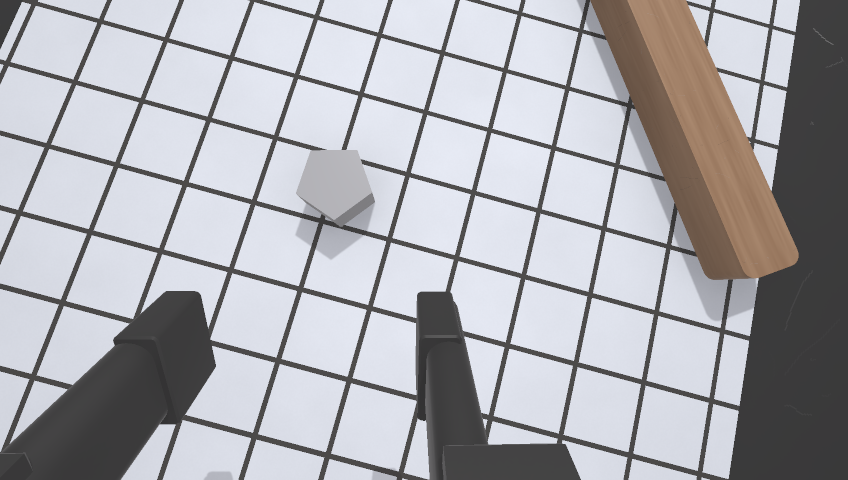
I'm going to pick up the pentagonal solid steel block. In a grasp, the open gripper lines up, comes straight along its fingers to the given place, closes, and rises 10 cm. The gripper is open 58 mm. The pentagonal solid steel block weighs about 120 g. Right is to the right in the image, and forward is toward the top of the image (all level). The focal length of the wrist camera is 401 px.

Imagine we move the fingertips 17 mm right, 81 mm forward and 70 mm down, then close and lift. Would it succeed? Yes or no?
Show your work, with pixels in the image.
Open fingertips: (327, 146) and (447, 148)
Their height above the table: 10 mm
Way in: a finger hits the pentagonal solid steel block at (303, 180).
Answer: No
